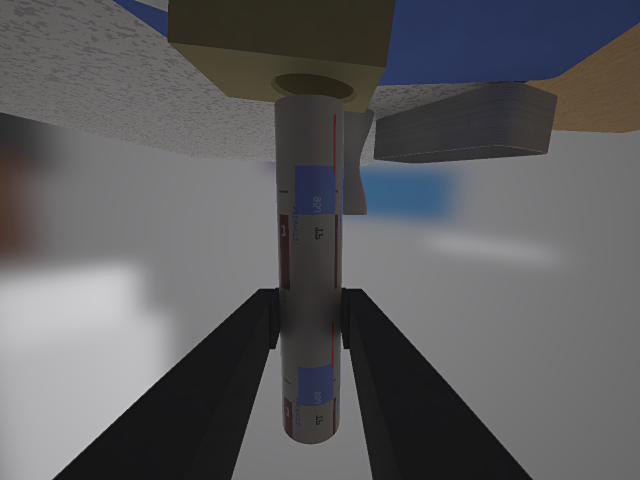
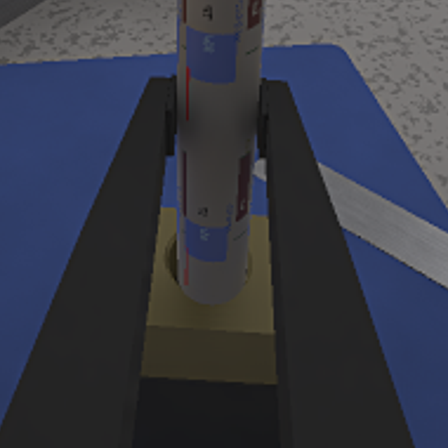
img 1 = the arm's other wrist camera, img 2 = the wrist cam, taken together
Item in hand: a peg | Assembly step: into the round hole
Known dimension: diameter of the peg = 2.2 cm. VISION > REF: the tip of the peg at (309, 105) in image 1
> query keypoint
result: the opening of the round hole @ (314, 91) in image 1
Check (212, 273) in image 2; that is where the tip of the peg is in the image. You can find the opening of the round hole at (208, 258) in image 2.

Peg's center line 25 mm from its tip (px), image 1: (309, 186)
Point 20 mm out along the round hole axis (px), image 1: (307, 149)
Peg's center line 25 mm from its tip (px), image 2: (213, 218)
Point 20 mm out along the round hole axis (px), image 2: (217, 217)
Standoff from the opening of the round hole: 0.0081 m
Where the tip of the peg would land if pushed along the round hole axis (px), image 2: (208, 290)
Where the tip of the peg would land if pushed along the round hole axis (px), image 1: (312, 78)
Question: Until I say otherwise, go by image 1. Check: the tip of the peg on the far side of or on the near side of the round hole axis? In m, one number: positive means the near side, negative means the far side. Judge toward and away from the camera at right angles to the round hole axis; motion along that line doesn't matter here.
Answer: 0.0121
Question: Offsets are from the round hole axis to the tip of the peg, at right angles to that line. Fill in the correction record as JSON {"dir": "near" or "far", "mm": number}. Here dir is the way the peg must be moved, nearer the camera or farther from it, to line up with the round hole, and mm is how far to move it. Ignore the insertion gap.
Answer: {"dir": "far", "mm": 12.1}
